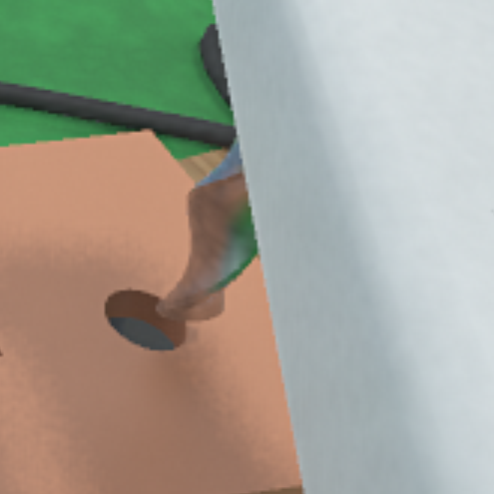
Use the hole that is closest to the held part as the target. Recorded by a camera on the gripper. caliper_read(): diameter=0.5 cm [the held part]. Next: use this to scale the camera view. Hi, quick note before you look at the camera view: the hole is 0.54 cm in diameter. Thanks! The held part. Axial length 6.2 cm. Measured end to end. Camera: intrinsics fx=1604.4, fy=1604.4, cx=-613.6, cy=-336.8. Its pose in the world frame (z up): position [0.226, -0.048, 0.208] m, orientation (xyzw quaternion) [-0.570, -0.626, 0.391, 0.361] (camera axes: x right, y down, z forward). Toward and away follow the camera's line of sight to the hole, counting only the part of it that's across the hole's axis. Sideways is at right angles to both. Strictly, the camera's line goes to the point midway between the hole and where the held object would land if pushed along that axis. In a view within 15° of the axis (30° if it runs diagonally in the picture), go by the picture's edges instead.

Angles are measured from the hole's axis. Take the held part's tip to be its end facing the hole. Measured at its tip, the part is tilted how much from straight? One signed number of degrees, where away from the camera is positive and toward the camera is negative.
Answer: +4°

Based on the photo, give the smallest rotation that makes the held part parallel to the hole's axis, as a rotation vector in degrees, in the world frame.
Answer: [0, -5, 0]

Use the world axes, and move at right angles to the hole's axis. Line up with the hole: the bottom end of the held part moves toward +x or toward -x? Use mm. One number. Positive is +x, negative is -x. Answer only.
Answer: -2

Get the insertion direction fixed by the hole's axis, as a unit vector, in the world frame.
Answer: [0.00, 0.00, -1.00]

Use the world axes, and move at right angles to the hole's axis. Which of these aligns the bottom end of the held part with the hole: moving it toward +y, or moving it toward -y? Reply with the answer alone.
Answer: -y

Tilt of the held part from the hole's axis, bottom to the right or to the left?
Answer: left

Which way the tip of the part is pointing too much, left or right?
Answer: It points too much to the left.

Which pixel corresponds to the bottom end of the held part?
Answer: (190, 307)

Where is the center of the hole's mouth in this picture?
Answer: (145, 319)

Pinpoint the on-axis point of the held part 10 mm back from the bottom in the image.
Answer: (230, 206)

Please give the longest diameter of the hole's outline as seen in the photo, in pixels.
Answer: 89

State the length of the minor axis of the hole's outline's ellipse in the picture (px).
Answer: 52

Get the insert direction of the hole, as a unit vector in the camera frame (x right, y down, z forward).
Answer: [-0.01, 0.90, 0.43]

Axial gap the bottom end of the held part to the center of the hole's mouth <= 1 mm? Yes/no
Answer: no

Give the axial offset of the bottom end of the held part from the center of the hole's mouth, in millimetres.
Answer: 3

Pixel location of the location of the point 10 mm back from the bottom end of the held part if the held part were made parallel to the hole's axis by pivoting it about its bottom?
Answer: (224, 196)

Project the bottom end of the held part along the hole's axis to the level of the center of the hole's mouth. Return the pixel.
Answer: (180, 339)
